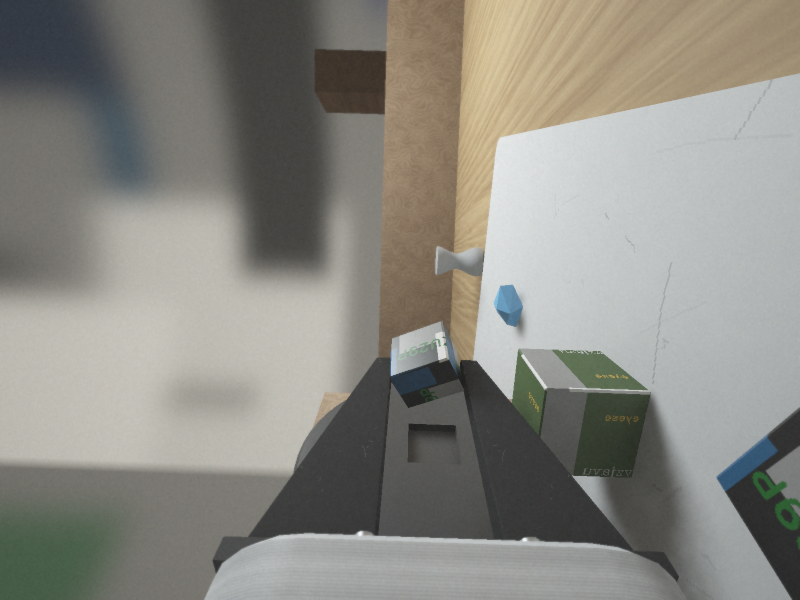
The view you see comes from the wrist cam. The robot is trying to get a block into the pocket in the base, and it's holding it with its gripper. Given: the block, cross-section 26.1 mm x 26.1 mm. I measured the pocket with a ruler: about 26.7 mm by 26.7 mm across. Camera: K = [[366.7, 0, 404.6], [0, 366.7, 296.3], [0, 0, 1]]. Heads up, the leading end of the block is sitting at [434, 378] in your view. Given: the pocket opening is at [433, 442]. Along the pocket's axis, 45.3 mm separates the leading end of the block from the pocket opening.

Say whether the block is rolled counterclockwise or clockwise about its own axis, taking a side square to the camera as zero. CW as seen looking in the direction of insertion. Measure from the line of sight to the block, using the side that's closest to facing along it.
Clockwise
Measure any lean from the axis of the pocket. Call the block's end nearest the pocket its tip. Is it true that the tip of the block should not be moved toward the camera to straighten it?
No
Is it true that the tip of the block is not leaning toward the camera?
Yes
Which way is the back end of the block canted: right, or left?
It's canted left.
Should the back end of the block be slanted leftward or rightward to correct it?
It should be slanted rightward.
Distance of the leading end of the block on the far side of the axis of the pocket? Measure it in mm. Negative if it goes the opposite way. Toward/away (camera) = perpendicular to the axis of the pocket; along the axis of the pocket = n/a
-6.3
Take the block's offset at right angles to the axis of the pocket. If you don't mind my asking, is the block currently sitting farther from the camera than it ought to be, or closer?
closer
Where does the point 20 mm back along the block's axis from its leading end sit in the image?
[417, 348]
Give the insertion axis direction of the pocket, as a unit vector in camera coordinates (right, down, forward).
[-0.03, 0.91, 0.40]
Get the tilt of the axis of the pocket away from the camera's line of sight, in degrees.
45°
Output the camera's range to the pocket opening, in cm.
20.9 cm
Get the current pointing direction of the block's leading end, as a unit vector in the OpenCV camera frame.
[0.40, 0.77, 0.49]
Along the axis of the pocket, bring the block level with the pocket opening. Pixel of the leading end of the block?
[429, 451]
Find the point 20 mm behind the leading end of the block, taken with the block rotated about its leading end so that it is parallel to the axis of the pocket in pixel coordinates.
[436, 341]
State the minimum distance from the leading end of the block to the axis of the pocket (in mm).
6.5 mm
